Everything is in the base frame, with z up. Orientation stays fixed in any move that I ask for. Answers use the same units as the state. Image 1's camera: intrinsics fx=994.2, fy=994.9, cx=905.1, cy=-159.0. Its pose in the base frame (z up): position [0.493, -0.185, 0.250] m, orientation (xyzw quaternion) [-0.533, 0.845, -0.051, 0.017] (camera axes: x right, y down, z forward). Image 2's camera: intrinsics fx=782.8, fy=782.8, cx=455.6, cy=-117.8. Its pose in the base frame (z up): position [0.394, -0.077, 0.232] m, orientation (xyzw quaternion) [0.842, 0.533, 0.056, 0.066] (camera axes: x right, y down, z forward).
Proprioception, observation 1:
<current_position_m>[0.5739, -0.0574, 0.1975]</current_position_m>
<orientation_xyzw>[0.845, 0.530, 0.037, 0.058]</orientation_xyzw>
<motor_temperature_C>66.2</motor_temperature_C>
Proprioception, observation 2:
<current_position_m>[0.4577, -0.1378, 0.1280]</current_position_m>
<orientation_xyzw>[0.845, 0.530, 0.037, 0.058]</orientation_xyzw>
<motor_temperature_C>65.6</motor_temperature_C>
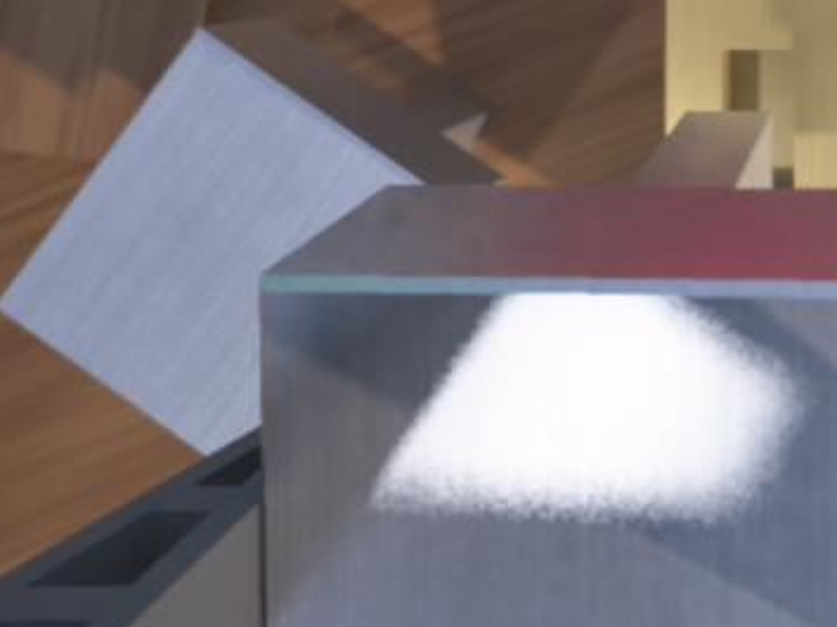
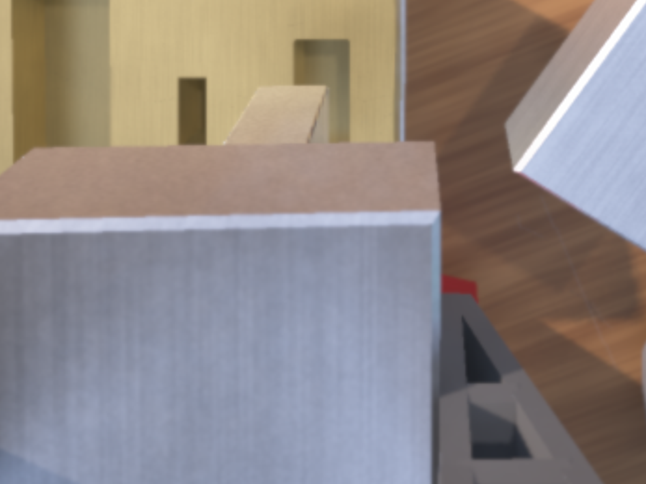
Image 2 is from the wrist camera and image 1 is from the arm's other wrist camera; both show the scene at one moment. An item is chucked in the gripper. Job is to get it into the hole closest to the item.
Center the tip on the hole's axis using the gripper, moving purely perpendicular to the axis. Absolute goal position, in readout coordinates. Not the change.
[0.4577, -0.1378, 0.1280]
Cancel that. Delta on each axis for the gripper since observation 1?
[-0.1162, -0.0804, -0.0695]
